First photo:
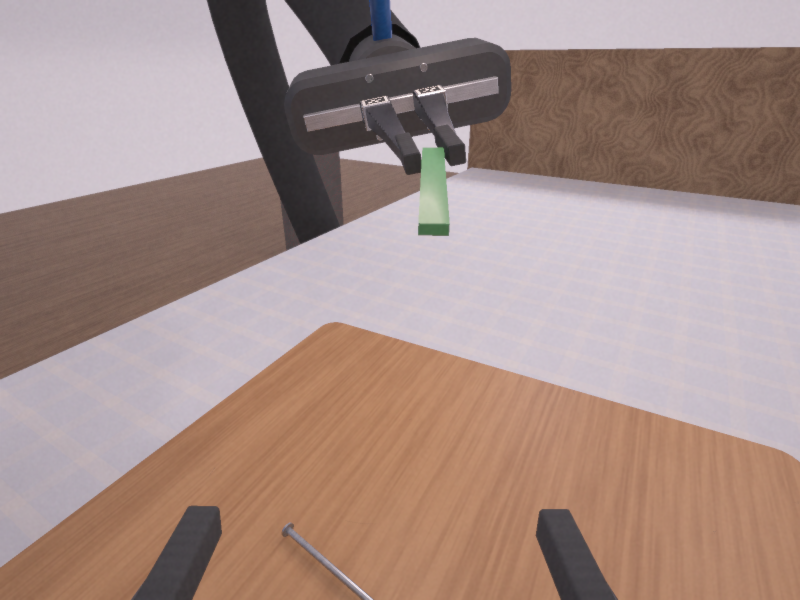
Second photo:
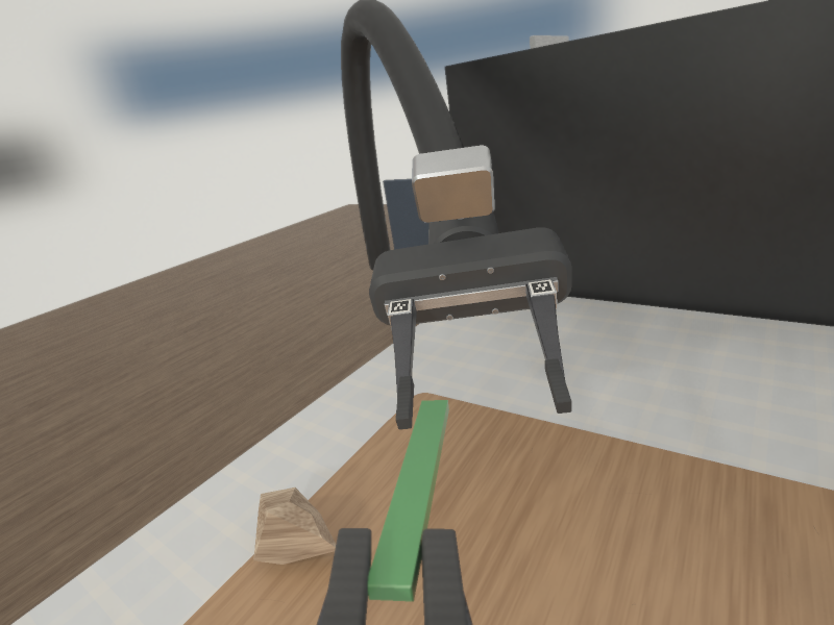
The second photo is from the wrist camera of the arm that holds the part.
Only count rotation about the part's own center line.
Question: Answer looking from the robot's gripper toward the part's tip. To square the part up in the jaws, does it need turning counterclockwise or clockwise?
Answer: Clockwise
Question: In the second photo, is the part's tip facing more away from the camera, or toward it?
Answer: Away
